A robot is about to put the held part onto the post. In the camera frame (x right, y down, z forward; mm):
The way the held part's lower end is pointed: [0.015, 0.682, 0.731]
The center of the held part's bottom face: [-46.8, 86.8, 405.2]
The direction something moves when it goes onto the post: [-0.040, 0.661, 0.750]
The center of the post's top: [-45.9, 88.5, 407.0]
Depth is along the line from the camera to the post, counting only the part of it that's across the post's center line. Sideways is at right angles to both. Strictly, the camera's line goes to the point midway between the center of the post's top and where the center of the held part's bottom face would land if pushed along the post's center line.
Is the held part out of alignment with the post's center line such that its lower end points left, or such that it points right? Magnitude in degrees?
Right, 3 degrees
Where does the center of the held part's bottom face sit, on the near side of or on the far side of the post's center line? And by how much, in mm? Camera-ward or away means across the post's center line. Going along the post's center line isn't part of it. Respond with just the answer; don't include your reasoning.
Far side, 0.3 mm
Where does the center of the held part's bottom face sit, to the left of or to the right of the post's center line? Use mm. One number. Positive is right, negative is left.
-1.1
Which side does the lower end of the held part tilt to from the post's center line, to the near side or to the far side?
Near side
